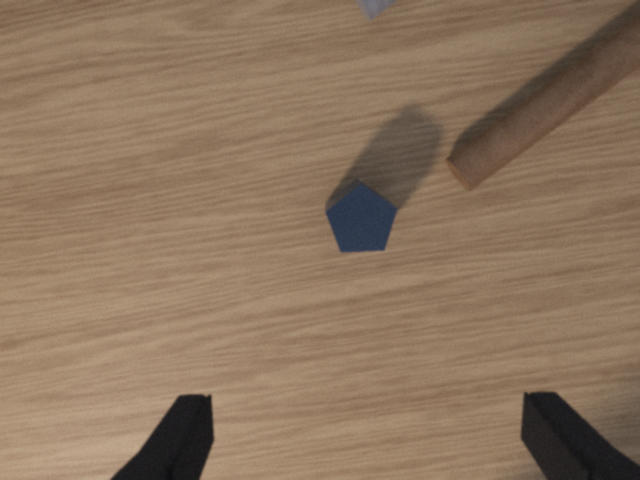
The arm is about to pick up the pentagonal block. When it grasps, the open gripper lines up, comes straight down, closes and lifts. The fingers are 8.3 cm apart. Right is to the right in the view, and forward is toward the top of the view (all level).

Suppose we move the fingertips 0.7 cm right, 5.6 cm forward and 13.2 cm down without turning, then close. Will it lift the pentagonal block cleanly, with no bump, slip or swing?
No

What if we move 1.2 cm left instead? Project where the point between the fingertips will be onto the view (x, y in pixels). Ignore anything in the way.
[322, 416]

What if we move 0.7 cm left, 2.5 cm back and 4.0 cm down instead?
[337, 420]

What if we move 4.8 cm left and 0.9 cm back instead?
[192, 446]
